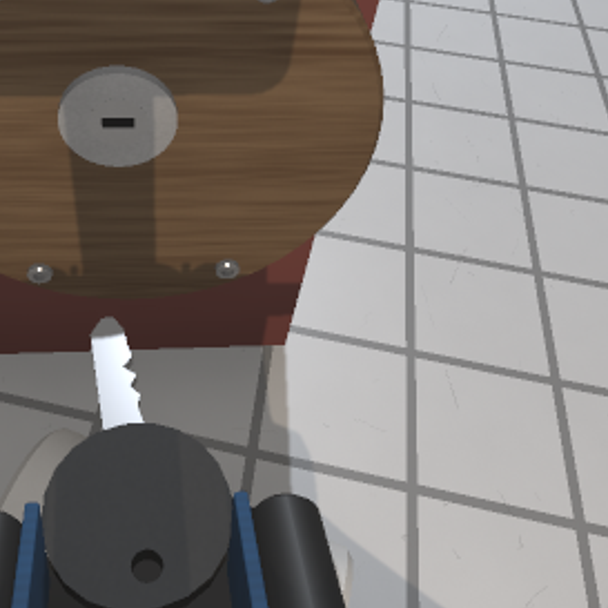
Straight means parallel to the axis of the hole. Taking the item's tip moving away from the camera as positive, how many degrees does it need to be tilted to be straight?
-5°
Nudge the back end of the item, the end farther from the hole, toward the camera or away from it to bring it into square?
Away from it
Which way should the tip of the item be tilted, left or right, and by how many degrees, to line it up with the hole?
Right, 7 degrees
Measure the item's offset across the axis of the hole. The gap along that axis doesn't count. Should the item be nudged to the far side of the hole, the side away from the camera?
No
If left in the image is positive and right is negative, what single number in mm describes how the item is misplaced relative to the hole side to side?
+1.9 mm
